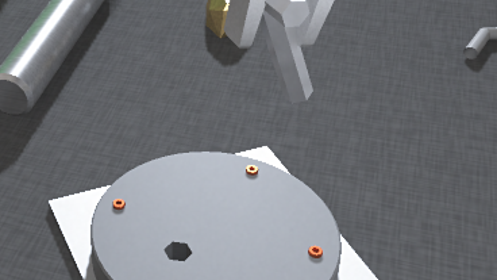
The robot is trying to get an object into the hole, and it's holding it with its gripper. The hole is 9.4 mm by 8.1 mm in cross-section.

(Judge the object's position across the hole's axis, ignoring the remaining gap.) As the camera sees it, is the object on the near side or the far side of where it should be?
the far side

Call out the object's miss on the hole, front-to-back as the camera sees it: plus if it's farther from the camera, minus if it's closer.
+14.2 mm

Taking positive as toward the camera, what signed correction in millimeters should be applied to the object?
+14.2 mm

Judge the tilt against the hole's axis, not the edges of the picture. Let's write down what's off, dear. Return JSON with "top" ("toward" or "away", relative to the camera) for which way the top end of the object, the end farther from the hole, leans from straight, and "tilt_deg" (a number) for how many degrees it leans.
{"top": "toward", "tilt_deg": 9}

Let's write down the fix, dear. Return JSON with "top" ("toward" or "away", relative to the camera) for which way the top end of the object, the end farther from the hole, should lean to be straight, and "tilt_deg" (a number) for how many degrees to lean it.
{"top": "away", "tilt_deg": 9}

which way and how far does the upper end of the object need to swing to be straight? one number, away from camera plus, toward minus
+9°

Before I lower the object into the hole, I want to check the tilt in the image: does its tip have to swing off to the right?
No

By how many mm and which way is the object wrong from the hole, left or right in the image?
32.8 mm right

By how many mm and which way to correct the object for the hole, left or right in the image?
32.8 mm left
